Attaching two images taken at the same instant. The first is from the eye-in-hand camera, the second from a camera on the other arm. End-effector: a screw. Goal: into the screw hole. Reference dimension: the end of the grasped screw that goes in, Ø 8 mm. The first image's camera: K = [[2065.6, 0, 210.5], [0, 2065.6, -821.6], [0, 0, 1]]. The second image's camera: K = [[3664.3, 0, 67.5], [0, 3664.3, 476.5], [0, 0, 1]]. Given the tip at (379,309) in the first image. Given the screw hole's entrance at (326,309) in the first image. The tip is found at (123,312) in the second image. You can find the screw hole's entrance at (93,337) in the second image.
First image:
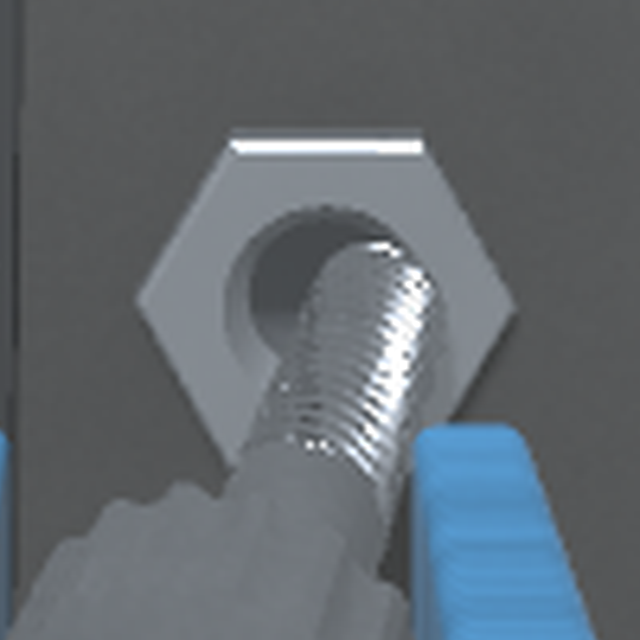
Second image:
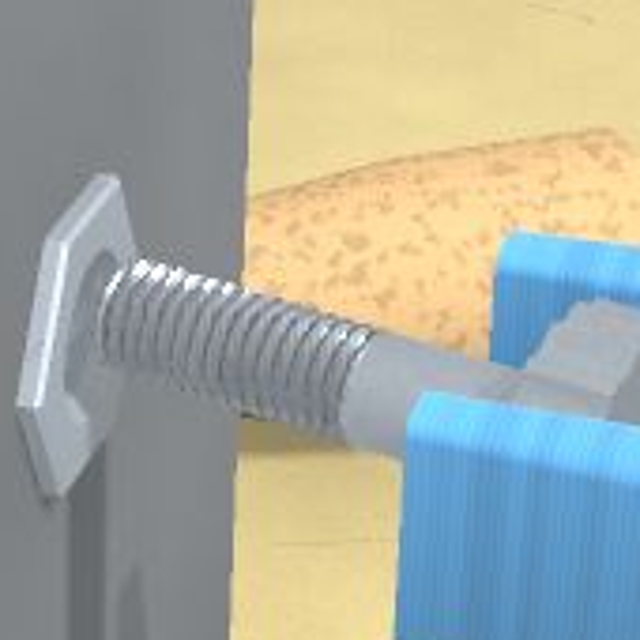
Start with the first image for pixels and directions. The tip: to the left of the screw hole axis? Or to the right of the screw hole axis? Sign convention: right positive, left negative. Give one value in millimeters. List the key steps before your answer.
Tip at (379,309), screw hole at (326,309)
Gap along the axis ≈ 1.1 mm
Pushed straight in, it lands at (377,299)
Its miss has a component of 52.7 px right
Scale that way ≈ 17.62 px/mm
Offset = 52.7 / 17.62 = 3.0 mm
=> +3.0
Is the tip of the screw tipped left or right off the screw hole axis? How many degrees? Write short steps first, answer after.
Tip at (379,309)
20 mm back along its center line: (299,532)
If it were straight, that would be at (414,545)
The difference has a component of 112.5 px left
At about 21.41 px/mm, that's 112.5 / 21.41 = 5.3 mm
Its back end leans asin(5.3 / 20) = 15° that way, so its tip points right
=> Right, 15°
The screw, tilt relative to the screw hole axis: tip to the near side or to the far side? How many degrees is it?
Far side, 2°
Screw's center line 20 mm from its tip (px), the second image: (383,392)
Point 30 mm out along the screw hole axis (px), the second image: (538,410)
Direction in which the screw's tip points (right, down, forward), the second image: [-0.83, -0.28, 0.49]
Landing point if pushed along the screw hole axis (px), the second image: (107,309)
